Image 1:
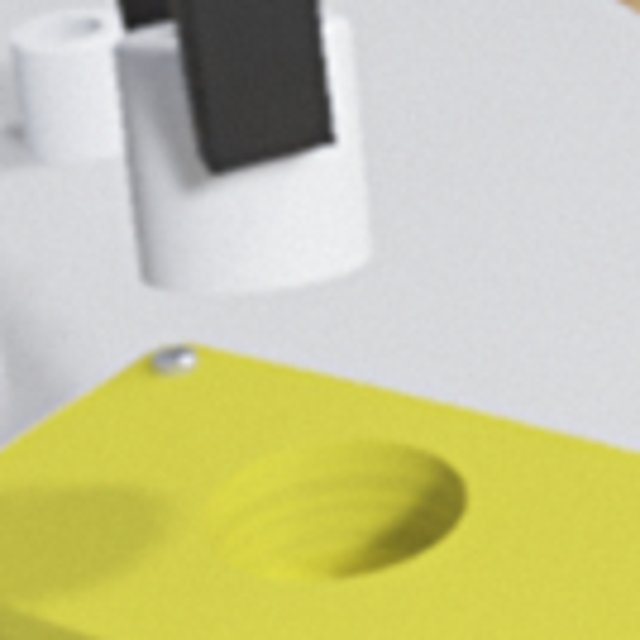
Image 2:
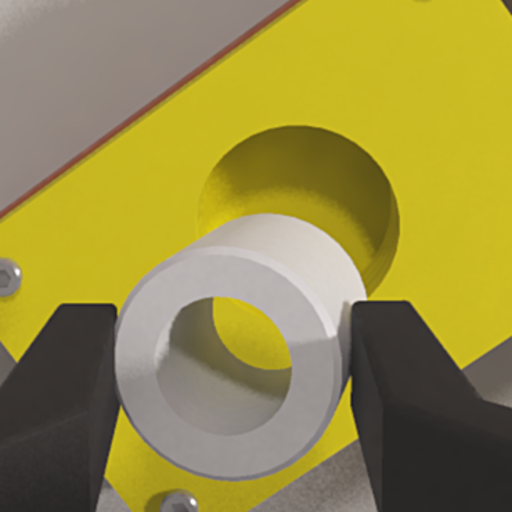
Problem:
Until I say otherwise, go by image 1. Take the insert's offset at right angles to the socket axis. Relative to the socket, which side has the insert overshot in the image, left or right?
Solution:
Left
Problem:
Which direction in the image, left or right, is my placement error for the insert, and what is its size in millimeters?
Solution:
Left, 3.8 mm
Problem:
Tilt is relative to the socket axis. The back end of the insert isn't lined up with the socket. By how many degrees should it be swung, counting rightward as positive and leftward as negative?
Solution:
-2°
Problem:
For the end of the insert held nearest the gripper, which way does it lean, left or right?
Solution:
right
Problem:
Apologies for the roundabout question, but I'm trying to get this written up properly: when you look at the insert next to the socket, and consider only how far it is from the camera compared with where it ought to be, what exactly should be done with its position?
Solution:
Move it closer to the camera
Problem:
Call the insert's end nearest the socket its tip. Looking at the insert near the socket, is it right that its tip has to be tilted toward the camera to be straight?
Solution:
No
